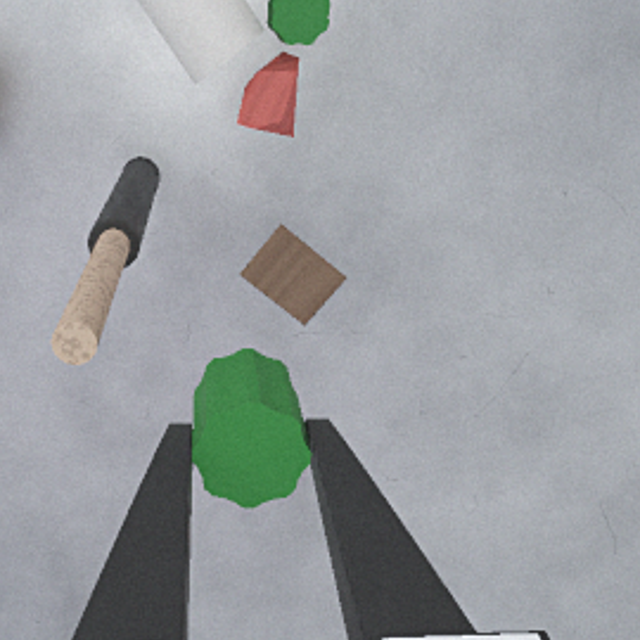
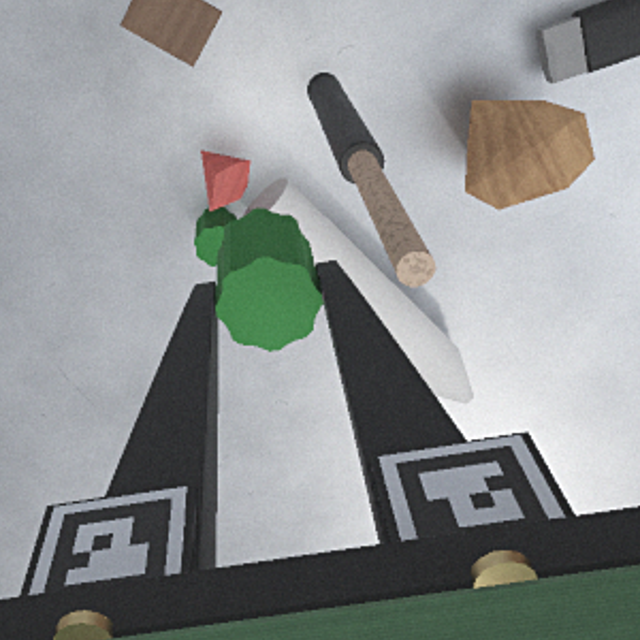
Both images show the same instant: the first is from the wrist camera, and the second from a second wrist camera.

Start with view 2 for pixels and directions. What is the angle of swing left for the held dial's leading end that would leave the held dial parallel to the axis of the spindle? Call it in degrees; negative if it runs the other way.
0
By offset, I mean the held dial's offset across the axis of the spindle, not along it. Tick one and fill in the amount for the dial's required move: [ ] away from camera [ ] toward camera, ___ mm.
Away from camera, 14.4 mm
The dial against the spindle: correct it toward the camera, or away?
away
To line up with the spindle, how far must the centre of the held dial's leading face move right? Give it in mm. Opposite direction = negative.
+27.3
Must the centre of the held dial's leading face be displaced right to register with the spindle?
yes
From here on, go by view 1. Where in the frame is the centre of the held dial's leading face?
[245, 395]
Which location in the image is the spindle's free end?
[74, 343]
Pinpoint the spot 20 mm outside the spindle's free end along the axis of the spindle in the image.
[55, 390]
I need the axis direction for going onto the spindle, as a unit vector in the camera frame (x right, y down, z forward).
[-0.01, -0.44, 0.90]
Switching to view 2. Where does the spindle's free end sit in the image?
[416, 269]
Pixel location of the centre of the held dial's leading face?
[263, 250]
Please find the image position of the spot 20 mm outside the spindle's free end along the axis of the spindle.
[441, 318]
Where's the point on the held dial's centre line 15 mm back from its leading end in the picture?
[267, 285]
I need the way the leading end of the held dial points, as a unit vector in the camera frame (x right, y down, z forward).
[-0.01, -0.44, 0.90]
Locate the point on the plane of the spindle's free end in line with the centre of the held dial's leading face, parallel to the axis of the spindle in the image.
[263, 248]
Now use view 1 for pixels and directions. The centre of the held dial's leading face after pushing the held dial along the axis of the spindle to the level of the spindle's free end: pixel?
[244, 393]
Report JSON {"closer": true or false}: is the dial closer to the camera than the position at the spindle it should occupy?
{"closer": false}
